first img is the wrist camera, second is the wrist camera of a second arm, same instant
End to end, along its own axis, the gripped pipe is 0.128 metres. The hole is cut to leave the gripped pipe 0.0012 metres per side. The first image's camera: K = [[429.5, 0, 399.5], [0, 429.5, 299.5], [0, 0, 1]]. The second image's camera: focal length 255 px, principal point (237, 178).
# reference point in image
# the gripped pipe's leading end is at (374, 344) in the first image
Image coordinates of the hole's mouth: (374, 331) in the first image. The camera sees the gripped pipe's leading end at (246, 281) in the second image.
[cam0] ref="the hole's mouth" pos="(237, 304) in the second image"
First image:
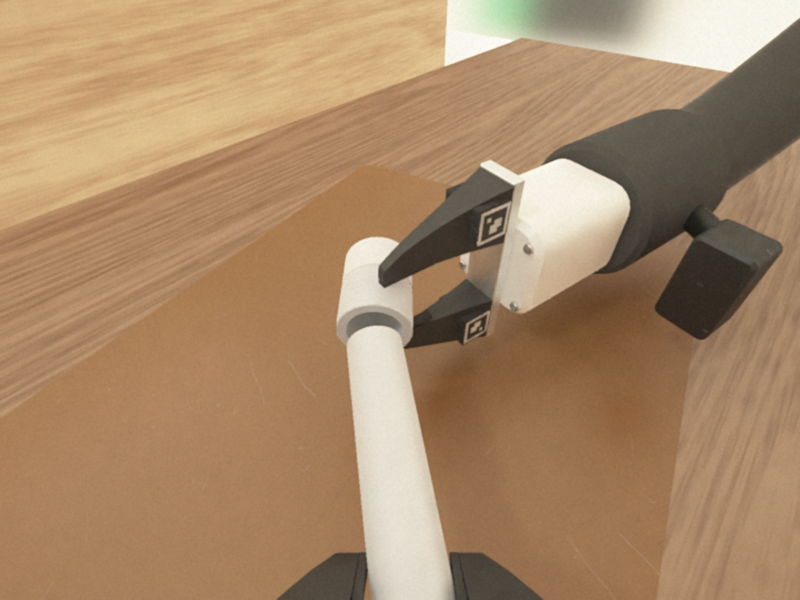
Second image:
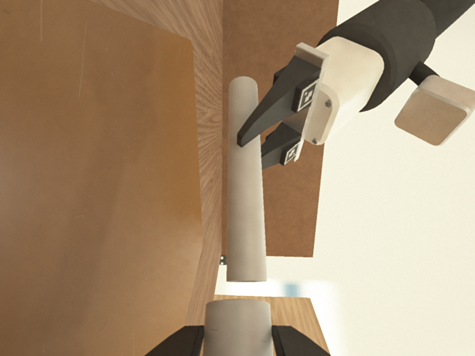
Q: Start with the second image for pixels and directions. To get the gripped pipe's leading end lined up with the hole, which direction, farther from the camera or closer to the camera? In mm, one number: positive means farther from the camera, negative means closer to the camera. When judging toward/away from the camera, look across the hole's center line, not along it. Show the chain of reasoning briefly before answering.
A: The second image: tip at (246, 281), hole at (237, 304)
The first image: tip at (374, 344), hole at (374, 331)
Let g be the gap along the axis, d the offset away from the second image's camera, and s the offset to the right in the second image
s ≈ 4.4 mm
In the second image it looks 10.0 mm out along the axis: 0.99 g - 0.14 d = 10.0
In the first image it looks 0.2 mm across the axis (right is positive): -1.0 d - 0.08 s = 0.2
Solving: g = 10.0 mm, d = -0.6 mm
Answer: 0.6
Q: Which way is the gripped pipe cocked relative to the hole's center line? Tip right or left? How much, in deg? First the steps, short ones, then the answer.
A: Tip at (246, 281)
50 mm back along its center line: (245, 188)
If it were straight, that would be at (245, 194)
The difference has a component of 0.2 px left
At about 1.69 px/mm, that's 0.2 / 1.69 = 0.1 mm
Its back end leans asin(0.1 / 50) = 0° that way
Answer: 0 degrees
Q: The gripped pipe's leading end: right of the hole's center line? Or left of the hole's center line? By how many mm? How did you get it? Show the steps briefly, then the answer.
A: Tip at (246, 281), hole at (237, 304)
Gap along the axis ≈ 10.1 mm
Pushed straight in, it lands at (247, 304)
Its miss has a component of 9.3 px right
Scale that way ≈ 2.11 px/mm
Offset = 9.3 / 2.11 = 4.4 mm
Answer: right, 4.4 mm
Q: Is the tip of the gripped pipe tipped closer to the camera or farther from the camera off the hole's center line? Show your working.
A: Tip at (246, 281)
50 mm back along its center line: (245, 188)
If it were straight, that would be at (245, 194)
The difference has a component of 7.2 px closer to the camera
At about 0.88 px/mm, that's 7.2 / 0.88 = 8.2 mm
Its back end leans asin(8.2 / 50) = 9° that way, so its tip points farther from the camera
Answer: farther
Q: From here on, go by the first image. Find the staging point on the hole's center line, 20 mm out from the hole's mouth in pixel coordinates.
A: (372, 373)
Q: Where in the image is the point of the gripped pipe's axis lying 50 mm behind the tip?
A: (394, 477)
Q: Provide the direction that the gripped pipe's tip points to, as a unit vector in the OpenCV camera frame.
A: [-0.16, -0.70, 0.70]
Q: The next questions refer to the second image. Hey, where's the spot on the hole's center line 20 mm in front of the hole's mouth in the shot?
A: (237, 261)
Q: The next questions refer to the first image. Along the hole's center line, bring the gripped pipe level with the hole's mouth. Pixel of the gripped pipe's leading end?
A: (375, 324)
